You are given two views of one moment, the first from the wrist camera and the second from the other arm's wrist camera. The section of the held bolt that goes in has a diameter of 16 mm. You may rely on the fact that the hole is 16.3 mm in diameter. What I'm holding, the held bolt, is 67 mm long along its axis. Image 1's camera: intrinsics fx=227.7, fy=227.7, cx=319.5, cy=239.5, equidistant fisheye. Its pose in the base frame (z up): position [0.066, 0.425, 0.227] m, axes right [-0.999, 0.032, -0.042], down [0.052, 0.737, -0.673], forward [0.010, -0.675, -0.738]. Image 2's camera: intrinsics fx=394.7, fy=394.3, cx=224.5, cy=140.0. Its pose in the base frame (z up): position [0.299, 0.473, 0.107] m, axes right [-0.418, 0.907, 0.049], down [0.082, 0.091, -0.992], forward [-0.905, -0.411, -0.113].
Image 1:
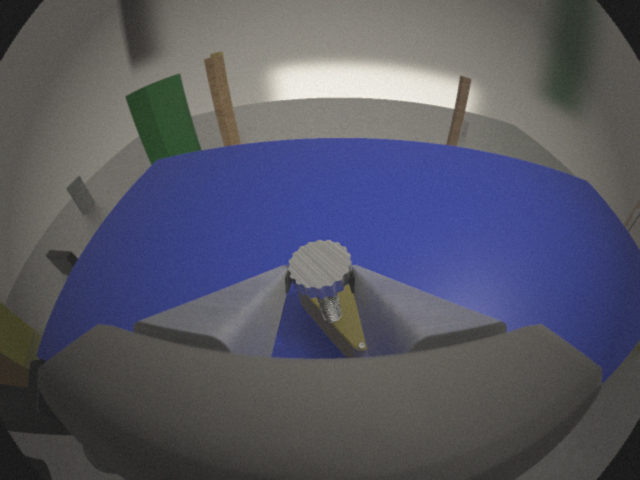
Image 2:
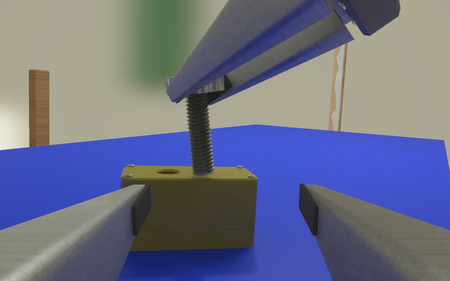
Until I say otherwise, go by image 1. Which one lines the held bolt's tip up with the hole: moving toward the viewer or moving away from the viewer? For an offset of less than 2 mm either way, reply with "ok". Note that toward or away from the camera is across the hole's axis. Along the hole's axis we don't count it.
Away
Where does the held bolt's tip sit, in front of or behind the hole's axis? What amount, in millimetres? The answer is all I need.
In front, 30.1 mm
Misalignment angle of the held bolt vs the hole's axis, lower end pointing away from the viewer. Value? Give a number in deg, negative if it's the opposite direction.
-4
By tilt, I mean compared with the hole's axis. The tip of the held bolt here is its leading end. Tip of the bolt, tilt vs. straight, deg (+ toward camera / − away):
4°
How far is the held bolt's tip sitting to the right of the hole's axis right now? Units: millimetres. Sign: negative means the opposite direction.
-0.2
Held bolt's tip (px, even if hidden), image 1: [332, 314]
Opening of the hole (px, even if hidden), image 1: [332, 285]
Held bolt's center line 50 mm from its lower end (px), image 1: [323, 278]
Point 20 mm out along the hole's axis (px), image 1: [332, 273]
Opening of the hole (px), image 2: [167, 171]
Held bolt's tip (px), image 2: [203, 172]
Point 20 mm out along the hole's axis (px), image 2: [168, 144]
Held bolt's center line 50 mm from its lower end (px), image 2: [196, 100]
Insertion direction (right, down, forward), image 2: [-0.05, 0.99, 0.11]
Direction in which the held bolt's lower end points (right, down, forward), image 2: [0.08, 0.98, 0.18]
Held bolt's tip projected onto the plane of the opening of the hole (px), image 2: [203, 177]
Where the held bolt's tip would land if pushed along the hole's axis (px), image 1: [332, 316]
